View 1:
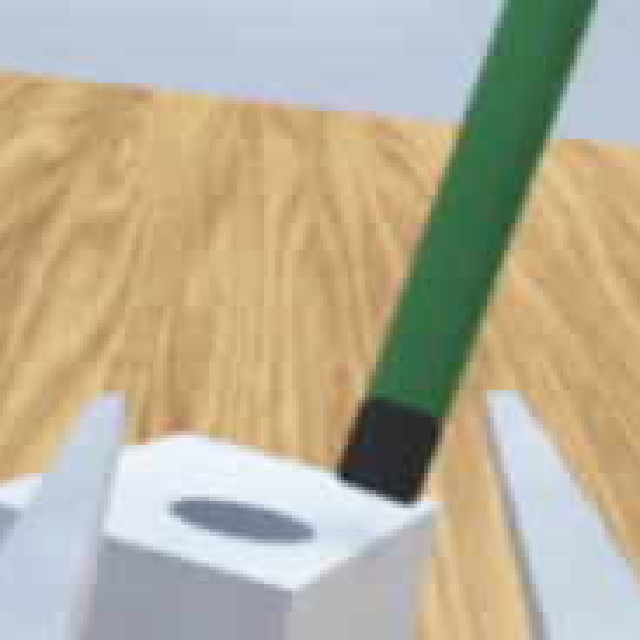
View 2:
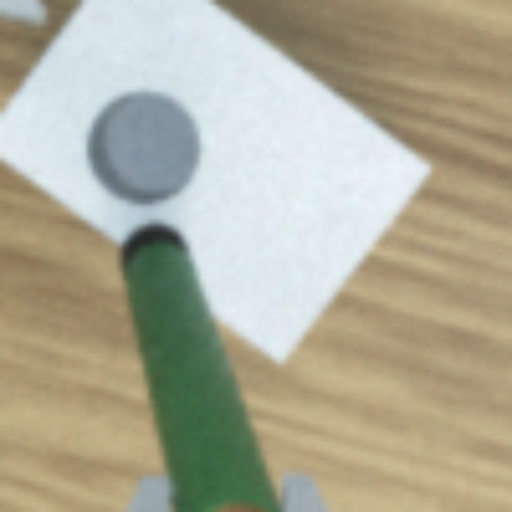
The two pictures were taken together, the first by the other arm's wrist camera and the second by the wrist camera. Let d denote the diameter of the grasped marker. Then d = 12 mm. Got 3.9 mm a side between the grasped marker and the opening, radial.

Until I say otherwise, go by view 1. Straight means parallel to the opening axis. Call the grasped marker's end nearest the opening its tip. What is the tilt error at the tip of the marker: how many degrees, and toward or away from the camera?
13° toward the camera
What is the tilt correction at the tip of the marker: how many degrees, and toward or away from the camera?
13° away from the camera
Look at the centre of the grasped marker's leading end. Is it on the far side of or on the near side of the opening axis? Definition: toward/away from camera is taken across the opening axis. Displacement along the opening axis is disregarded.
Far side
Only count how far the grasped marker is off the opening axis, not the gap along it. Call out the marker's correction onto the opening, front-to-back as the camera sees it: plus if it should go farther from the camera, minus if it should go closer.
-8.0 mm
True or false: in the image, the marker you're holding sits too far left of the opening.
False
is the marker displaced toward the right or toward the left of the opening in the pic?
toward the right
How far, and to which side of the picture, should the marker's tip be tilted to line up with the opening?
8° to the right
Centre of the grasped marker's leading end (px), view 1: (373, 495)
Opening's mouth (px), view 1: (242, 520)
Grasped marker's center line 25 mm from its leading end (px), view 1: (436, 321)
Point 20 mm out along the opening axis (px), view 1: (270, 371)
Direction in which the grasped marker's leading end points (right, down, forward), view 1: [-0.34, 0.94, -0.04]
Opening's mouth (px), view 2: (143, 147)
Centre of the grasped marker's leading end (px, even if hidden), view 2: (154, 254)
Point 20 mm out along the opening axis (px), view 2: (134, 151)
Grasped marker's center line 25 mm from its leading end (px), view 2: (168, 304)
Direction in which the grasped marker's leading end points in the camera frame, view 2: [-0.11, -0.44, 0.89]
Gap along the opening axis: 4.9 mm
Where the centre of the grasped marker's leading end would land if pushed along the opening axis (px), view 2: (156, 252)
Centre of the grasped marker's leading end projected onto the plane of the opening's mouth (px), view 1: (366, 530)
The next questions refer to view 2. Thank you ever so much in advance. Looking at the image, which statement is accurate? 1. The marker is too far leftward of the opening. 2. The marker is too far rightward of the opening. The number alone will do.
2
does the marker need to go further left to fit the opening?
yes
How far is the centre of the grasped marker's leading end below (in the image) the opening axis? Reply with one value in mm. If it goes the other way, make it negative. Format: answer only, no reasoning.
18.2
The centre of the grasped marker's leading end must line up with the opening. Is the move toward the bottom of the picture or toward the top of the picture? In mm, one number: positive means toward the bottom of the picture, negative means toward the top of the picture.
-18.2
